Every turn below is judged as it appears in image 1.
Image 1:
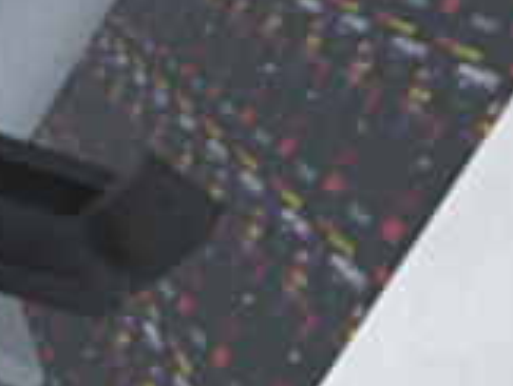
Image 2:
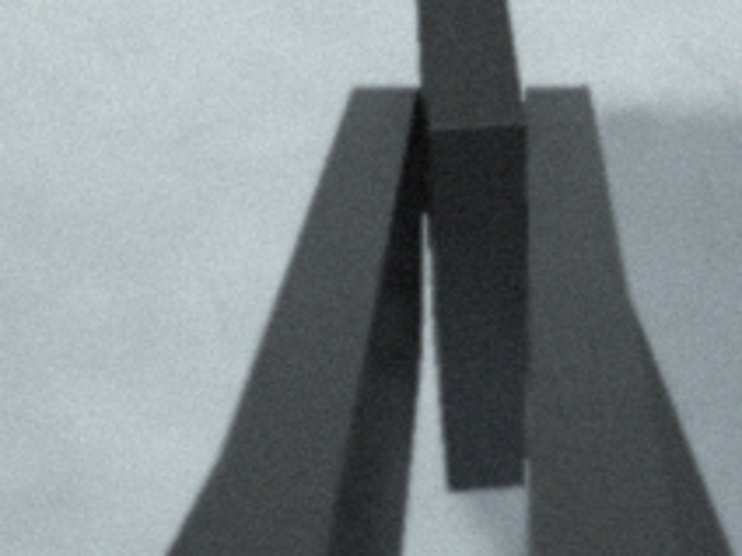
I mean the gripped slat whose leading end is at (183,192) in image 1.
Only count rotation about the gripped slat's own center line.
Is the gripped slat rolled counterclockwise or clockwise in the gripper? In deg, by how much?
Clockwise, 6°
